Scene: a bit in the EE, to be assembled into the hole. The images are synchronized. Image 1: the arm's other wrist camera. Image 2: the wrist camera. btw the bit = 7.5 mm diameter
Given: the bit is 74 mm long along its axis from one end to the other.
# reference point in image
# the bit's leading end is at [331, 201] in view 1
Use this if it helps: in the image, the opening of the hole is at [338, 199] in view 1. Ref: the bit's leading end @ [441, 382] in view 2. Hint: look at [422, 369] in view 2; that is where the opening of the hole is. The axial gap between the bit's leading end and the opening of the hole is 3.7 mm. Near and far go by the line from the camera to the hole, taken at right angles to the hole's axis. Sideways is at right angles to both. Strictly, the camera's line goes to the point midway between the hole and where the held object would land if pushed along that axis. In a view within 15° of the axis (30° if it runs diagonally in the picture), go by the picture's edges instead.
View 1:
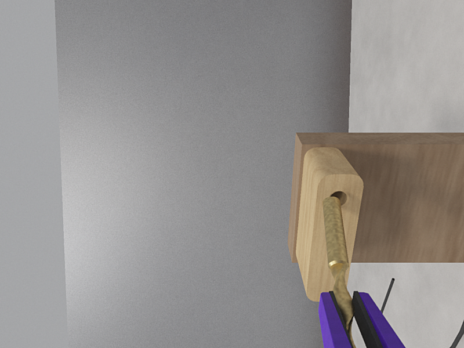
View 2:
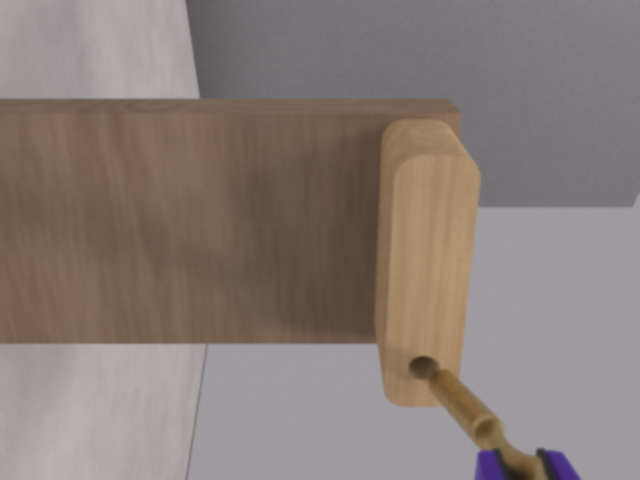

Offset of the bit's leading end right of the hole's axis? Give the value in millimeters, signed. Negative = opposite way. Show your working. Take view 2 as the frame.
Leading end at [441, 382], hole at [422, 369]
Gap along the axis ≈ 3.7 mm
Pushed straight in, it lands at [439, 373]
Its miss has a component of 15.2 px right
Scale that way ≈ 3.8 px/mm
Offset = 15.2 / 3.8 = 4.0 mm
Answer: 4.0
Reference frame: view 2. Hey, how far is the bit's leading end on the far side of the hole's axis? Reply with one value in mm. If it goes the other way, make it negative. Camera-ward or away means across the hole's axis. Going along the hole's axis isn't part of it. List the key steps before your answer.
View 2: leading end at [441, 382], hole at [422, 369]
View 1: leading end at [331, 201], hole at [338, 199]
Let g be the gap along the axis, d the offset away from view 2's camera, and s the offset to the right in view 2
s ≈ 4.0 mm
In view 2 it looks 4.1 mm out along the axis: 0.6 g + 0.8 d - 0.02 s = 4.1
In view 1 it looks -0.9 mm out along the axis: 0.54 g - 0.81 d - 0.23 s = -0.9
Solving: g = 3.7 mm, d = 2.4 mm
Answer: 2.4
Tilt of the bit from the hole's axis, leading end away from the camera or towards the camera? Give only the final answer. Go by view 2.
away
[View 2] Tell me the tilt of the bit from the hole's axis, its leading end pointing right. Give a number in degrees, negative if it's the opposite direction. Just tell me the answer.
-11
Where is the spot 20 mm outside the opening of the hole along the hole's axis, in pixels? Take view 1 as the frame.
[352, 223]
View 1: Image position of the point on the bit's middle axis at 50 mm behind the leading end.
[343, 311]
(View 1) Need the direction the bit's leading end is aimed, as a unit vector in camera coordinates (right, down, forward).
[0.11, -0.68, 0.73]
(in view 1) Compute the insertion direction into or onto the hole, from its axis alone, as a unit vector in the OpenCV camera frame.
[0.00, -0.41, 0.91]
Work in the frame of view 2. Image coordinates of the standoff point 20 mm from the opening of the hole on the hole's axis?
[434, 420]
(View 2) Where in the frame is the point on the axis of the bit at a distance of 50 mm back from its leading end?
[522, 468]
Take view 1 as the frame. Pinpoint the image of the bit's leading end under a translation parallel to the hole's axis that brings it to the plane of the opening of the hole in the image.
[329, 197]
